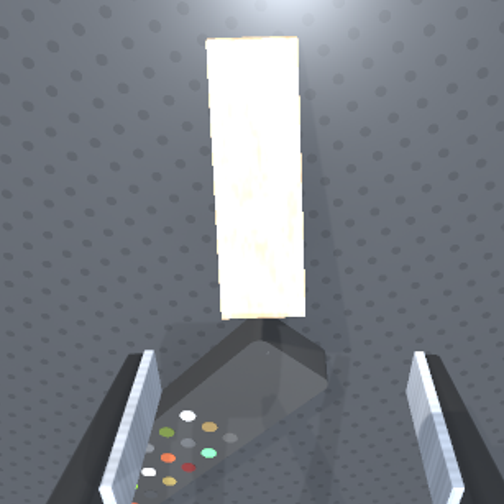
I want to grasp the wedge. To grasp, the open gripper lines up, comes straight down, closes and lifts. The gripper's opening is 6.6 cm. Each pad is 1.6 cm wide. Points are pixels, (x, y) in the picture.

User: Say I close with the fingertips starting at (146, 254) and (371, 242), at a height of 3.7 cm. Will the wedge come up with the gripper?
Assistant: No
